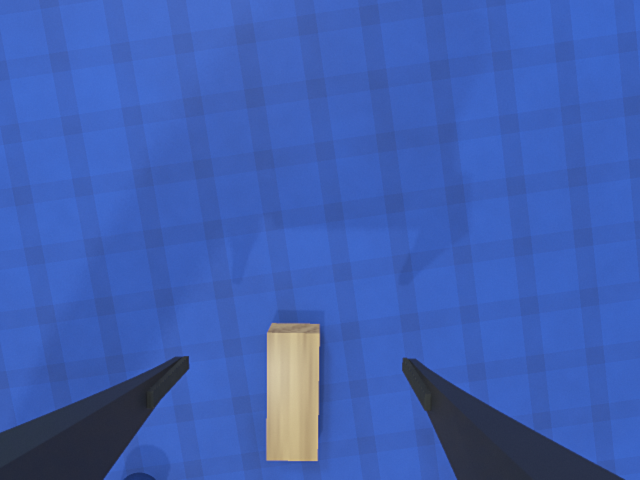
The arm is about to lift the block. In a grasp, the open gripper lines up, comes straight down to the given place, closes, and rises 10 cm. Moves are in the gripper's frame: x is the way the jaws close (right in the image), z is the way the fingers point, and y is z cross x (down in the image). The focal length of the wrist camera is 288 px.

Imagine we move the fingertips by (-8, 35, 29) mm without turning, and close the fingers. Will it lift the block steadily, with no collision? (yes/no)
no

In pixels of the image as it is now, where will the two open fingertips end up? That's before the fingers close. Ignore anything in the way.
(199, 399) and (369, 401)

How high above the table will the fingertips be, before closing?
19 mm

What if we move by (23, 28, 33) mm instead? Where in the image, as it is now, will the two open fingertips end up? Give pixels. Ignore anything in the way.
(260, 384) and (425, 386)

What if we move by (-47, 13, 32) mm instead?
(130, 356) and (297, 358)
